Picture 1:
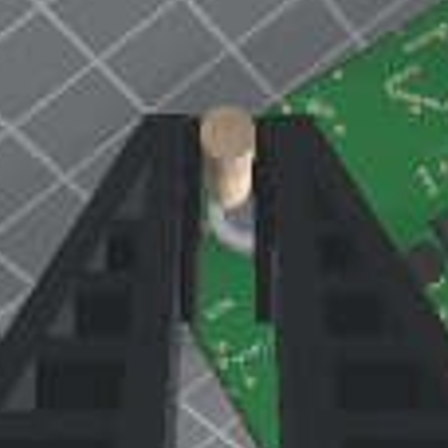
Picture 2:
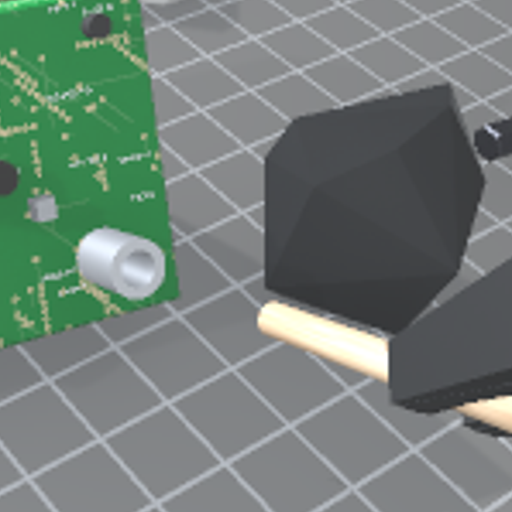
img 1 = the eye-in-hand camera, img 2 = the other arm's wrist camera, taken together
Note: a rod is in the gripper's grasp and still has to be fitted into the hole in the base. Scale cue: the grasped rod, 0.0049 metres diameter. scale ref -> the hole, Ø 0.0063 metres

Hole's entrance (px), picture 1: x=247, y=209
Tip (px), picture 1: x=227, y=186
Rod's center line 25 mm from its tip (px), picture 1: x=227, y=165
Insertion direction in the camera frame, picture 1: [0.00, 0.28, 0.96]
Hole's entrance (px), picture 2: x=138, y=269
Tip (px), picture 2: x=272, y=319
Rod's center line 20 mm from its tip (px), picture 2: x=365, y=353
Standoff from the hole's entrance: 35.1 mm
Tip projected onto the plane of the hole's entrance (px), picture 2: x=151, y=273
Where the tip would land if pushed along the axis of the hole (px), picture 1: x=227, y=208
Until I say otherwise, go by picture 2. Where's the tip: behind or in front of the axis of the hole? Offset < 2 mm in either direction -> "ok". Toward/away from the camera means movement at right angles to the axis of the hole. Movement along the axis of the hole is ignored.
Behind
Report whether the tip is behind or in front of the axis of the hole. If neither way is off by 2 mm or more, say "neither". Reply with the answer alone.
Behind
